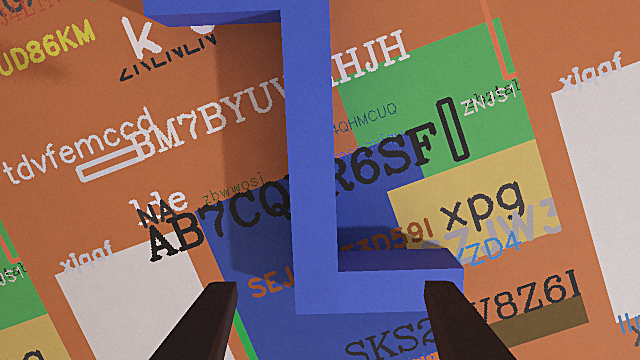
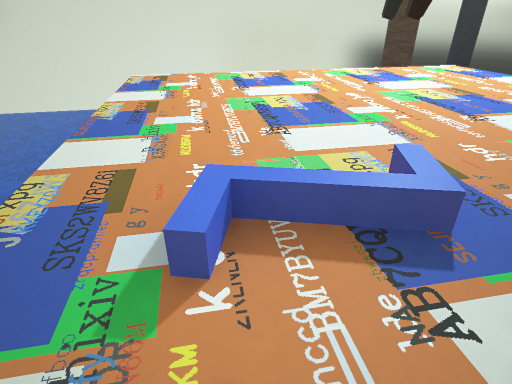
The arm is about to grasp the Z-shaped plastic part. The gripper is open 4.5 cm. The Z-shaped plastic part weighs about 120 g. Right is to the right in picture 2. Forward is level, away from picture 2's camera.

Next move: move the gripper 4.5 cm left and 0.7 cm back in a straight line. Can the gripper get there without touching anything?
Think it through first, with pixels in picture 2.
Path of the gripper's tip: (397, 18) to (305, 18)
Height above the table: 10.8 cm to 10.8 cm
Nothing is in the way.
Answer: Yes
